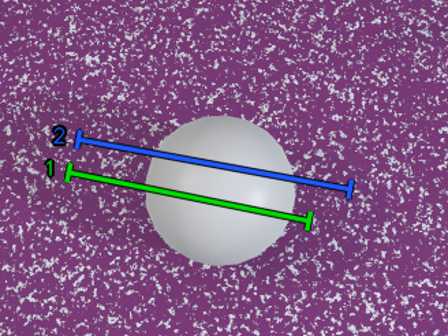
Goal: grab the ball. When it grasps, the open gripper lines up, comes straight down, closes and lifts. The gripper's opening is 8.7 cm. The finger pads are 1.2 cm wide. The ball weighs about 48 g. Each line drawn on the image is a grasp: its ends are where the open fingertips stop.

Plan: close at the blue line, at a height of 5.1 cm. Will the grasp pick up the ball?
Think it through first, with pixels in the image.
Open fingertips: (78, 139) and (349, 189)
Way in: clear.
The fingers overlap it by 0.2 cm from their tips.
They meet a corner or a slope.
That's too steep for friction to hold.
Answer: No.
